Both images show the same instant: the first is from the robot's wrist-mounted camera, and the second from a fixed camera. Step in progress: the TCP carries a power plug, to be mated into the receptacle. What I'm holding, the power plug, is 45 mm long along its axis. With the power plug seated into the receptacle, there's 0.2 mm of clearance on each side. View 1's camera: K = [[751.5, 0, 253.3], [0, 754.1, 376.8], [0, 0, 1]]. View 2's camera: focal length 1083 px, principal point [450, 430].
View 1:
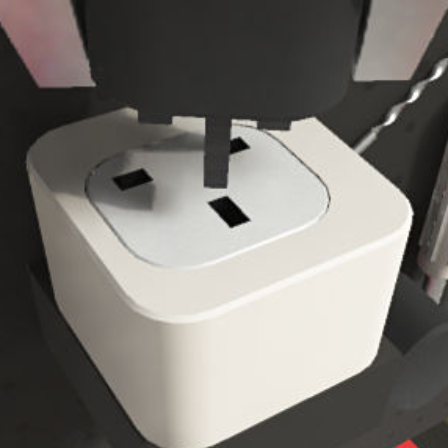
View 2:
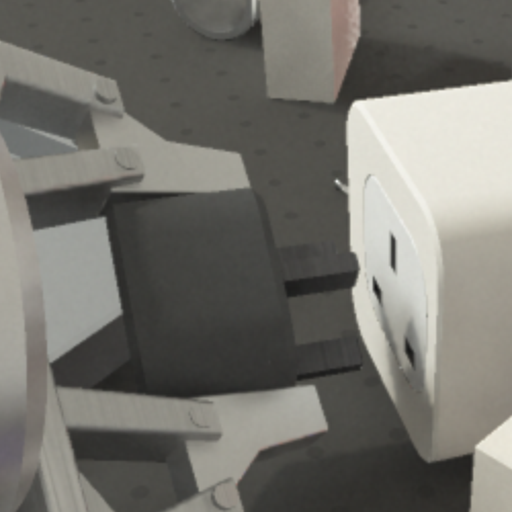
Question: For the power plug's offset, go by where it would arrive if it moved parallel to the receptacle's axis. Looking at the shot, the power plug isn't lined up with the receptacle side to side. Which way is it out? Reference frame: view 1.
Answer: Right
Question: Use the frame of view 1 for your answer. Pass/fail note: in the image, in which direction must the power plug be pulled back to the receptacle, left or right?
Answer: Left
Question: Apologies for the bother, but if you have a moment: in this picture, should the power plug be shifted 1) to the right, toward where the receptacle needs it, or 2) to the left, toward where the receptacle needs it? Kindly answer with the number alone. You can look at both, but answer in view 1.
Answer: 2
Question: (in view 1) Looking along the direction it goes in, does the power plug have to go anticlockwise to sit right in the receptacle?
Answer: Yes
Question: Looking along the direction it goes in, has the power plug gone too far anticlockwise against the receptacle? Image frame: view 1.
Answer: No
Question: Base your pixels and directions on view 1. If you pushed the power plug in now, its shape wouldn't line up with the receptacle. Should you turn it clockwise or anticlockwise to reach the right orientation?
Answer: Turn it anticlockwise.
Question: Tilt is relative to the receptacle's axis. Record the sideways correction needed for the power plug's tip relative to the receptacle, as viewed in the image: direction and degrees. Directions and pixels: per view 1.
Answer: Right, 2°
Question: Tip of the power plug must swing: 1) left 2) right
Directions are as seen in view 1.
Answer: 2
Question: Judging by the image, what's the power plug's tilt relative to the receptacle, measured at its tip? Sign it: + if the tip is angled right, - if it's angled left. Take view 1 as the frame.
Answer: -2°
